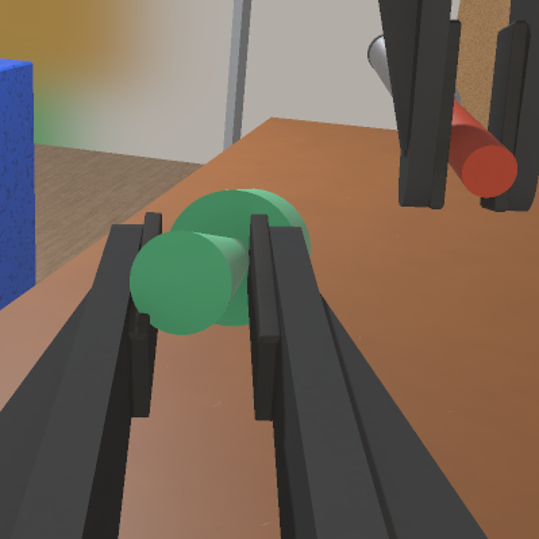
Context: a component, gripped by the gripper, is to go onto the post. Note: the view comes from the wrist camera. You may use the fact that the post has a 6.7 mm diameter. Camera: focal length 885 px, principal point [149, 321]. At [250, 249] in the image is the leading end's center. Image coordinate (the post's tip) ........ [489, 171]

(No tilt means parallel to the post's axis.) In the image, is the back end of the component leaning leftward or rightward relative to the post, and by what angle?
Leftward, 2°

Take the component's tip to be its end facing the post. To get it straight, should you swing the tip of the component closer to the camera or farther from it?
closer

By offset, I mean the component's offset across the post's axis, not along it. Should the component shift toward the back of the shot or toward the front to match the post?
Toward the front
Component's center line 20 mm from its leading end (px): [221, 263]
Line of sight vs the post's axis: 17 deg
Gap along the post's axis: 3 mm
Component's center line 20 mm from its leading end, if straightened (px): [240, 304]
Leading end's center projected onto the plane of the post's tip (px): [251, 243]
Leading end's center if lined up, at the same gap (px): [494, 177]
